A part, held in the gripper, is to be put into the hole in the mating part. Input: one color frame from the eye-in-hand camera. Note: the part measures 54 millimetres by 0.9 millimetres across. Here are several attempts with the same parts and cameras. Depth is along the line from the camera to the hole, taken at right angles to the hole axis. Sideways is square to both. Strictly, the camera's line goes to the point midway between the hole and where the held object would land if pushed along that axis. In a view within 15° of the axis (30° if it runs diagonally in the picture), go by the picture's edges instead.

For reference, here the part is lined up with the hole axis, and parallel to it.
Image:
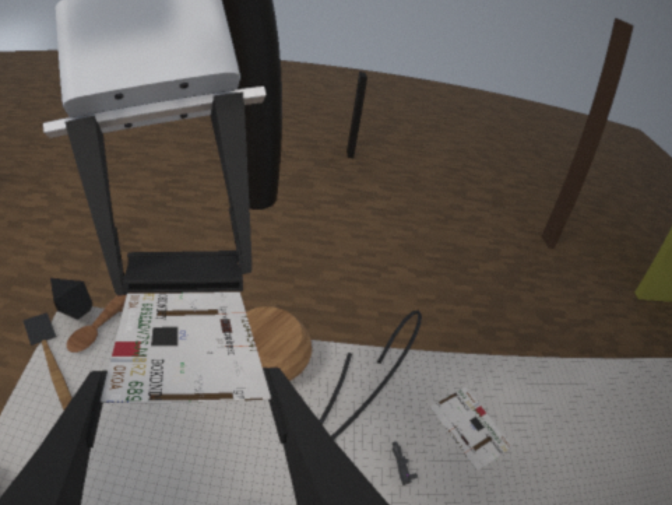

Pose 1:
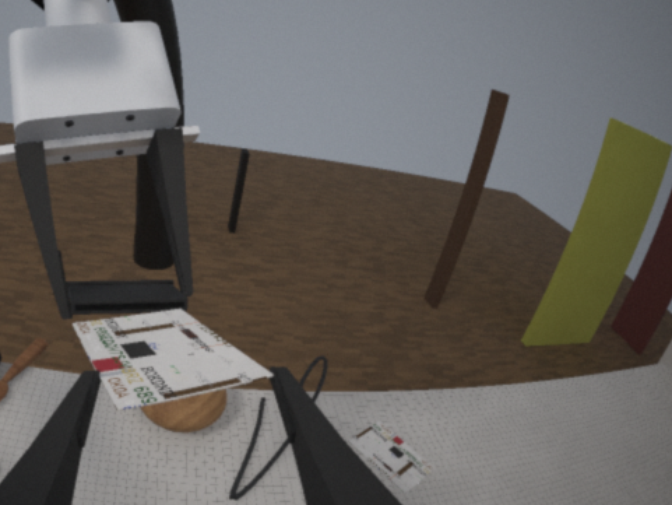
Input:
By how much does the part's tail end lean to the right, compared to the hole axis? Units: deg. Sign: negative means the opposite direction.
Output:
6
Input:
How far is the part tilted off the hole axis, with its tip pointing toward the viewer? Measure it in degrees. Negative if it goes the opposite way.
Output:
4
